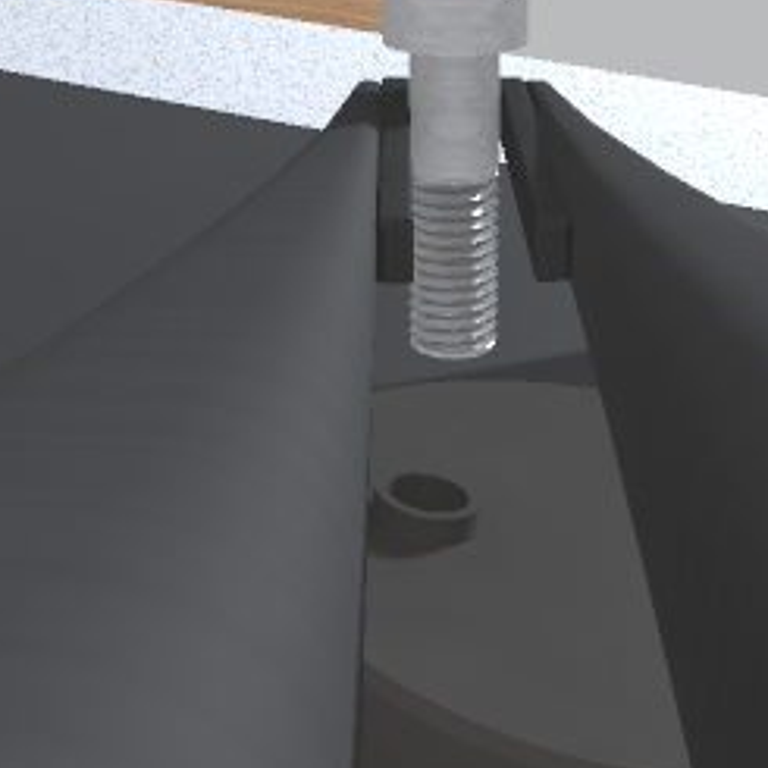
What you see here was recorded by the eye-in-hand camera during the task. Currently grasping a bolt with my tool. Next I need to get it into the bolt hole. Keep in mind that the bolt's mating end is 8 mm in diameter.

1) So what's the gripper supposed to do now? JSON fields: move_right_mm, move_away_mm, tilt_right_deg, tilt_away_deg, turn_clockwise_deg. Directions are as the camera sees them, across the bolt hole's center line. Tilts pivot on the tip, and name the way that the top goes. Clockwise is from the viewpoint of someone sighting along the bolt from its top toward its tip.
{"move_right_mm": 0.5, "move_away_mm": 8.3, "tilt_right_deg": 10, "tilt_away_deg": 3, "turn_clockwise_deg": 0}

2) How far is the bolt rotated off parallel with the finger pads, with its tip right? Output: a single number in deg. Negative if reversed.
0.0

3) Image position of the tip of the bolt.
(453, 343)

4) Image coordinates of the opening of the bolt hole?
(428, 493)

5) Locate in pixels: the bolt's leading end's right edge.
(495, 344)

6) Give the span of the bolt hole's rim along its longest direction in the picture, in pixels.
83 px

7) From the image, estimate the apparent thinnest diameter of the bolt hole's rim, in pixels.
36 px

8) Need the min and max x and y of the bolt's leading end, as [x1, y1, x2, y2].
[411, 326, 495, 360]

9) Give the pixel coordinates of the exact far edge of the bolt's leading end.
(456, 326)

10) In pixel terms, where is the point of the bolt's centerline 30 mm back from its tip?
(454, 14)

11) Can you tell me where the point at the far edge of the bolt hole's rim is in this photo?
(431, 475)

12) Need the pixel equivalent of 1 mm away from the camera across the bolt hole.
4.4

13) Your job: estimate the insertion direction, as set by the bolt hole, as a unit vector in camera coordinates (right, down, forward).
[-0.17, 0.97, 0.20]

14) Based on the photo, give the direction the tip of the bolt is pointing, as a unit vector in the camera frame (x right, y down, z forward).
[0.01, 0.97, 0.24]

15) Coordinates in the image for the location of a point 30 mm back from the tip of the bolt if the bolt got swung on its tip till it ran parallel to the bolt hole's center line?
(516, 17)

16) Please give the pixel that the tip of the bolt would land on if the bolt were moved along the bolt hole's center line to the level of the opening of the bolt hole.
(415, 530)
